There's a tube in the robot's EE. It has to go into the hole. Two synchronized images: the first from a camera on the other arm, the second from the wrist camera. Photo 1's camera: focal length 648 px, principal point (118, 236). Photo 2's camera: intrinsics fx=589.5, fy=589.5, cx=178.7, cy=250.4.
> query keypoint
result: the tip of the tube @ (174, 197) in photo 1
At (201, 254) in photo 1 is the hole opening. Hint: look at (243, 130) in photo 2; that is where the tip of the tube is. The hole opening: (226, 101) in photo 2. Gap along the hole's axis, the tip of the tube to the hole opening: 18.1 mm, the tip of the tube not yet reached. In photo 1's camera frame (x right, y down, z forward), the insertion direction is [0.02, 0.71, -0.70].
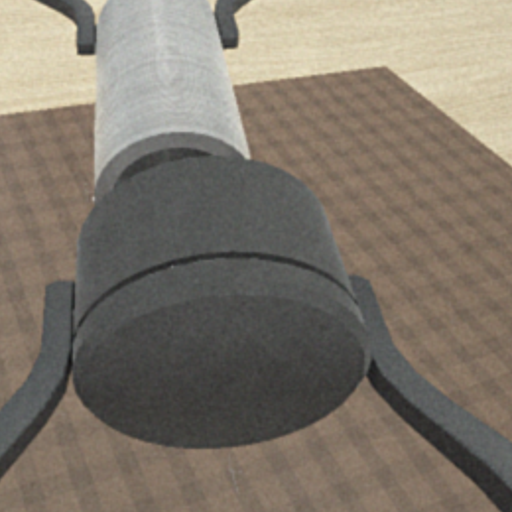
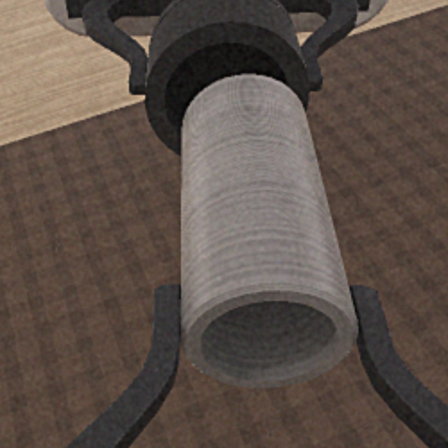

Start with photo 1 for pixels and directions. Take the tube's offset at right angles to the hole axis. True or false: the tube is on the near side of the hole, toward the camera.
True
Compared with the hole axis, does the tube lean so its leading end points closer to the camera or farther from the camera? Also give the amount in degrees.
0°
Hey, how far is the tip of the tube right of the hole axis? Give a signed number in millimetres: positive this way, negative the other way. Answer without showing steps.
-4.4
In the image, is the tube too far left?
Yes
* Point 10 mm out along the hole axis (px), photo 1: (196, 223)
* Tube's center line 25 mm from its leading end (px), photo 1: (167, 135)
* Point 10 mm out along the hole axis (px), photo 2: (228, 118)
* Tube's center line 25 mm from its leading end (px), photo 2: (249, 180)
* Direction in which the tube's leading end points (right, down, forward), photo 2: [0.01, -0.72, 0.69]
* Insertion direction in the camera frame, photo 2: [0.01, -0.72, 0.69]
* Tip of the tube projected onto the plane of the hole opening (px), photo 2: (240, 99)
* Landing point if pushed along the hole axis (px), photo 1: (181, 252)
